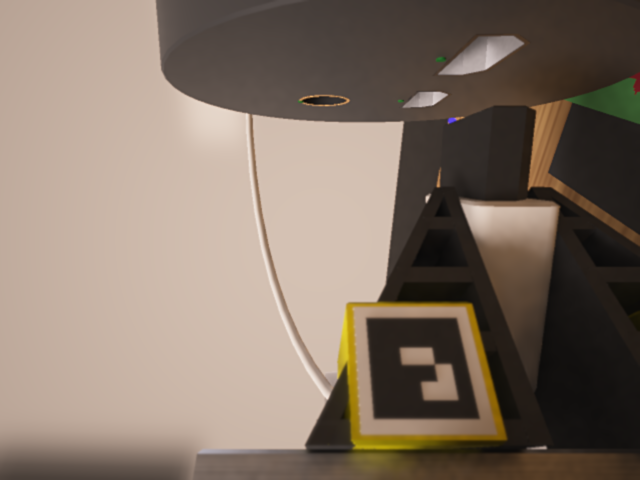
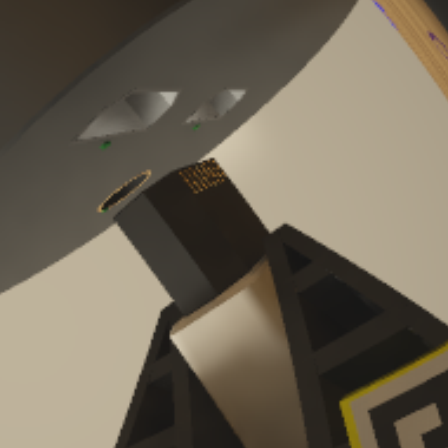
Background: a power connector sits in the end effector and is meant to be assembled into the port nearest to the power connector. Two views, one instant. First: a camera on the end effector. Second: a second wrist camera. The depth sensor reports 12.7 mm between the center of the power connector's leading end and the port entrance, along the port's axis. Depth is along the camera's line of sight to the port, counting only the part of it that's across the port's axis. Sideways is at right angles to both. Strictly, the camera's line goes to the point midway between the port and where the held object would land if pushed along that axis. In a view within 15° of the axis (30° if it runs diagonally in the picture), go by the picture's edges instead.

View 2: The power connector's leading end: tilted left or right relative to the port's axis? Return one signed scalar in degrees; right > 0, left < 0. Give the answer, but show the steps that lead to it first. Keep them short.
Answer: Leading end at (171, 182)
20 mm back along its center line: (256, 298)
If it were straight, that would be at (256, 298)
The difference has a component of 0.0 px left
At about 7.02 px/mm, that's 0.0 / 7.02 = 0.0 mm
Its back end leans asin(0.0 / 20) = 0° that way
Answer: 0
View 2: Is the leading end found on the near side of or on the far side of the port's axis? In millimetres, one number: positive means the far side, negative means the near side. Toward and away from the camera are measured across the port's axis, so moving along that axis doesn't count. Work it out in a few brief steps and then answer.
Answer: View 2: leading end at (171, 182), port at (136, 112)
View 1: leading end at (487, 116), port at (478, 58)
Let g be the gap along the axis, d the offset away from view 2's camera, and s the offset to the right in view 2
s ≈ -2.4 mm
In view 2 it looks 10.7 mm out along the axis: 0.97 g + 0.26 d = 10.7
In view 1 it looks 2.5 mm across the axis (right is positive): -0.7 d + 0.72 s = 2.5
Solving: g = 12.6 mm, d = -6.0 mm
Answer: -6.0
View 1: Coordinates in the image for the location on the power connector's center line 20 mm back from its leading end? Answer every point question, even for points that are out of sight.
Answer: (478, 217)
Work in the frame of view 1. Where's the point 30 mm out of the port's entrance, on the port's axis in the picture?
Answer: (467, 202)
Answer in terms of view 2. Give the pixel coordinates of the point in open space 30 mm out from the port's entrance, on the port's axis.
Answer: (256, 269)
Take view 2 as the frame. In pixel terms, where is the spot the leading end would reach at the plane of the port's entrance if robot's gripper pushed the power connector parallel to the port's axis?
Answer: (116, 114)
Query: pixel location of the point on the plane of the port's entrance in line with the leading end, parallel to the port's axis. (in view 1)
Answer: (493, 47)
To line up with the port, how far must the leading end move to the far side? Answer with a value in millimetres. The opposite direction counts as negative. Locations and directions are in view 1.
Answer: 6.0
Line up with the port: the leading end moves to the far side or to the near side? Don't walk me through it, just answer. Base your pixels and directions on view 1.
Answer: Far side
